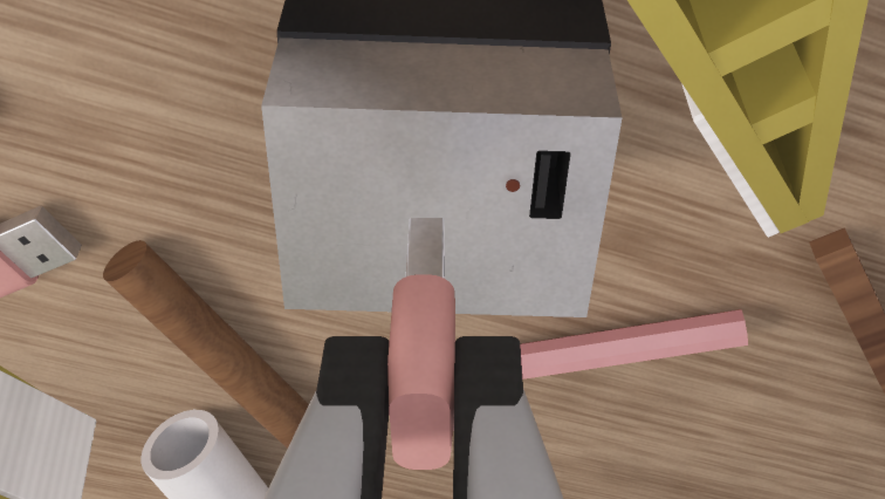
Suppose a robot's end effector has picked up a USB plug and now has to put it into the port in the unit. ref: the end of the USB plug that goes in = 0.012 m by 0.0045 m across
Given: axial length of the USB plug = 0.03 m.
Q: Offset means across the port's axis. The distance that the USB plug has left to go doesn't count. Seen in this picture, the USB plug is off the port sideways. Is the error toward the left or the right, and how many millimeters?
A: Toward the left, 16.9 mm

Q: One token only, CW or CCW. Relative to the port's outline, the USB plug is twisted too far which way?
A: CCW

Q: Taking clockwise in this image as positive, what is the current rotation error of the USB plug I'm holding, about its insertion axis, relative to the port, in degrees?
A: -2°

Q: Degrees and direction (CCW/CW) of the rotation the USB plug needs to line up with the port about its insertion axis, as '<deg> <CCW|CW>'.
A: 2 CW
